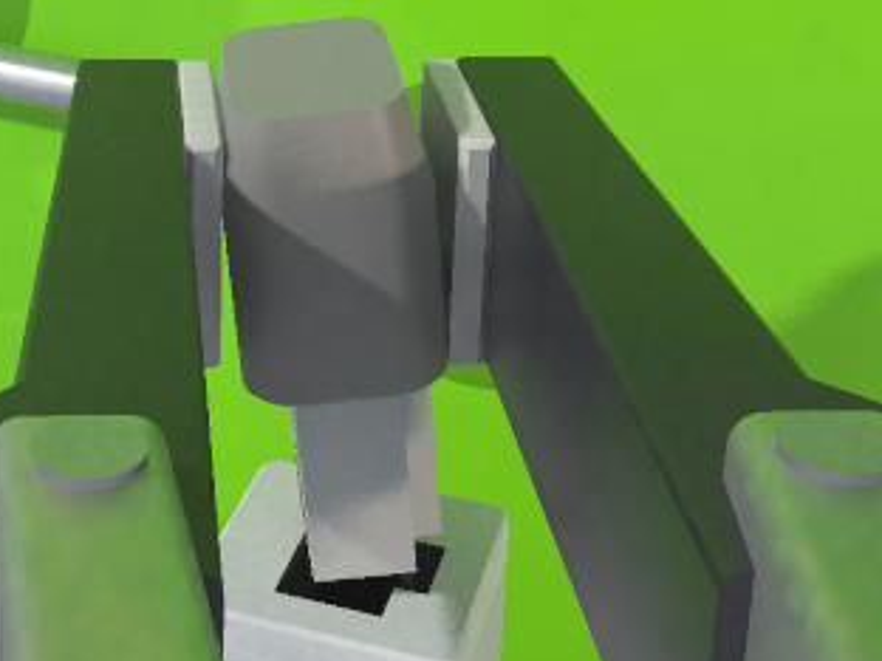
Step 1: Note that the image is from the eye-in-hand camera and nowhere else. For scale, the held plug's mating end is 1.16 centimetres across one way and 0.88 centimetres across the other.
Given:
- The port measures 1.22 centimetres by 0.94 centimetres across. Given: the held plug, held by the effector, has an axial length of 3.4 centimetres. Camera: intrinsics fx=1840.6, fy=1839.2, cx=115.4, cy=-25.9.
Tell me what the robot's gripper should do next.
Tilt the held plug's back end 6.1° to the right and 5.2° away from the viewer, pivoting on its tip. Twist it 22.1° clockwise, as seen from its back end. Then guide it straight in.
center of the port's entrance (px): x=352, y=551
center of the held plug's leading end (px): x=354, y=521
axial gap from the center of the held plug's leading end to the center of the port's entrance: 2.2 mm
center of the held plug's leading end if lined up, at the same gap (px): x=353, y=523
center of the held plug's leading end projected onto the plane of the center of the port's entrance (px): x=353, y=549
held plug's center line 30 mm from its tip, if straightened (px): x=369, y=104
